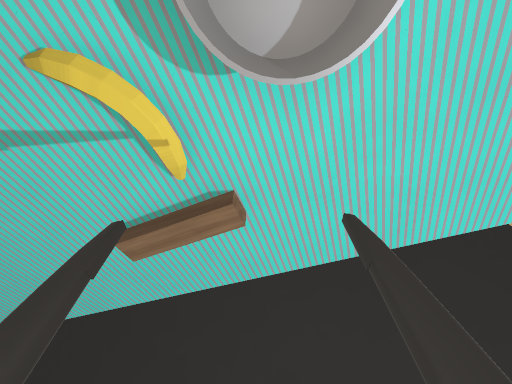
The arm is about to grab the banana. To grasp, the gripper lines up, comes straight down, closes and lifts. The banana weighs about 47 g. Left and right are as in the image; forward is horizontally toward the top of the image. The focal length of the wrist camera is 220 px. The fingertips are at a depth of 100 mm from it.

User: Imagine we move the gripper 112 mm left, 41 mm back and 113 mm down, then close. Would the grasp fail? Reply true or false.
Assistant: true
